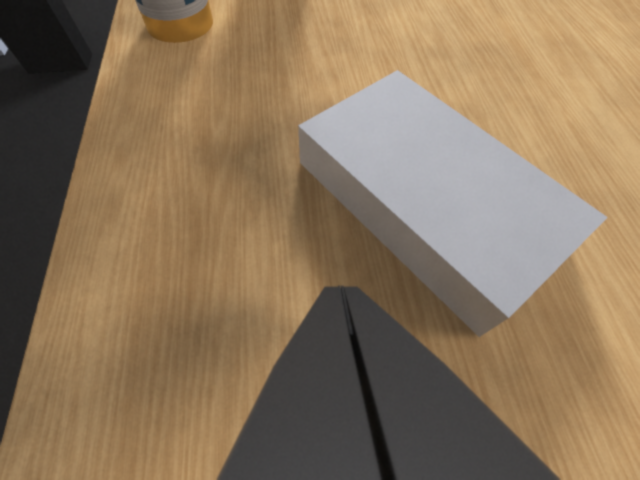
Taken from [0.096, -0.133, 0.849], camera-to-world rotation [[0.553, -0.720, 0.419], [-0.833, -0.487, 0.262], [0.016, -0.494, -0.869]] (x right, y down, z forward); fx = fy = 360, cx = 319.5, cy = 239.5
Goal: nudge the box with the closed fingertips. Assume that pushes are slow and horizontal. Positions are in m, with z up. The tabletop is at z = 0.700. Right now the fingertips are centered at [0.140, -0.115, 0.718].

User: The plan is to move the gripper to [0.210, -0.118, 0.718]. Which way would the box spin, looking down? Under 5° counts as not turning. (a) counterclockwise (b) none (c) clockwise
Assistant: b

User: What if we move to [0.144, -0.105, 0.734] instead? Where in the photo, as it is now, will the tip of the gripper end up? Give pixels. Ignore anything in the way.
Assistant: [326, 265]
